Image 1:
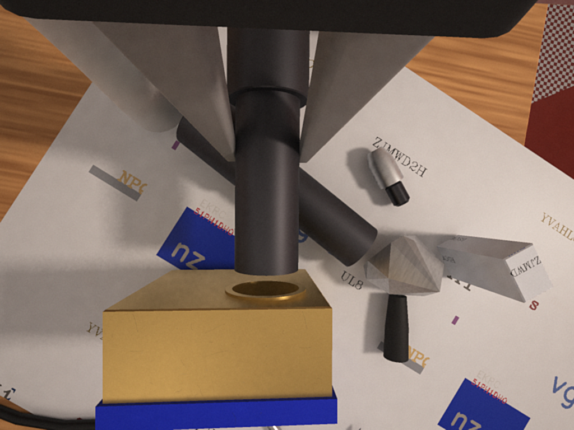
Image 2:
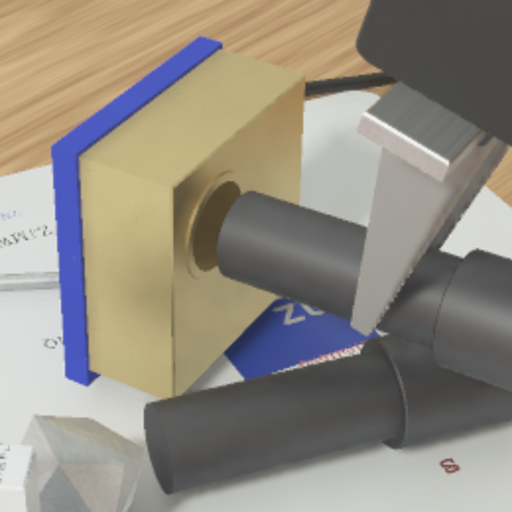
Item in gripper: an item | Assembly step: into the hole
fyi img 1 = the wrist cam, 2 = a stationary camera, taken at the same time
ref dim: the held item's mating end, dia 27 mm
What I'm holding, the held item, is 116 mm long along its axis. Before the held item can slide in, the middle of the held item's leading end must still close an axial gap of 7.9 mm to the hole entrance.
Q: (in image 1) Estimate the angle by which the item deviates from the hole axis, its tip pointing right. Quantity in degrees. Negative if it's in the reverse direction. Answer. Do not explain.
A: 0
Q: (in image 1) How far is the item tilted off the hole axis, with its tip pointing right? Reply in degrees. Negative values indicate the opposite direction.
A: 0
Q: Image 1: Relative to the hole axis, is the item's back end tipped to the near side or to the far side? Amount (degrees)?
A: 1° to the near side
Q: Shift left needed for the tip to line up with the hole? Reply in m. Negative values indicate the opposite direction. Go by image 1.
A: 0.0003
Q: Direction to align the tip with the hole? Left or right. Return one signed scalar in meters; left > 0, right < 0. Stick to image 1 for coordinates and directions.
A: 0.0003
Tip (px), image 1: (266, 269)
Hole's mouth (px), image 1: (265, 287)
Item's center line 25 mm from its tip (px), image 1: (267, 210)
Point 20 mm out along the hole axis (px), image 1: (265, 240)
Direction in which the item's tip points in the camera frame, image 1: [-0.01, 1.00, 0.02]
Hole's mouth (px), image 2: (218, 226)
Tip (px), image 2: (240, 234)
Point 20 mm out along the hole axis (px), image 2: (276, 246)
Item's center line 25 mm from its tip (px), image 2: (314, 258)
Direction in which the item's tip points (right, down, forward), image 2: [-0.86, -0.29, 0.42]
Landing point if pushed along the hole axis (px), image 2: (217, 226)
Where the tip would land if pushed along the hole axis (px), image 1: (266, 287)
